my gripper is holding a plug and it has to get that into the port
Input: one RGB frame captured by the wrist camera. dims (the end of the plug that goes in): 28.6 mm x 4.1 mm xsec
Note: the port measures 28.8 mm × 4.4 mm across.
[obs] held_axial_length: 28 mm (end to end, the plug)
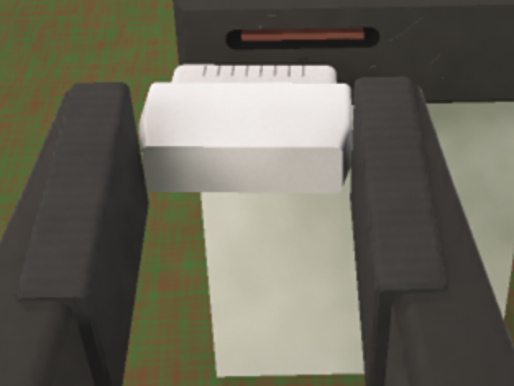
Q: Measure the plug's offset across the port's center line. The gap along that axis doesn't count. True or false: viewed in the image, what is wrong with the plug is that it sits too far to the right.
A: False
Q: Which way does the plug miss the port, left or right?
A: left
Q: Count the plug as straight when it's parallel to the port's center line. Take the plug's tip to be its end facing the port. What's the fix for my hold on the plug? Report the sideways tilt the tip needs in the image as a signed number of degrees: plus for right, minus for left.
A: -2°
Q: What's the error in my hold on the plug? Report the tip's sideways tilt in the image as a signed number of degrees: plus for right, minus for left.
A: 2°
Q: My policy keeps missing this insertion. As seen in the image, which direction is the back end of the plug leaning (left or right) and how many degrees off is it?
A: Left, 2 degrees
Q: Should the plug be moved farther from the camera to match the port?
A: No
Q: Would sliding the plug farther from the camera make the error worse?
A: Yes
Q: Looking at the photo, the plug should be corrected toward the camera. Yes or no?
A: Yes
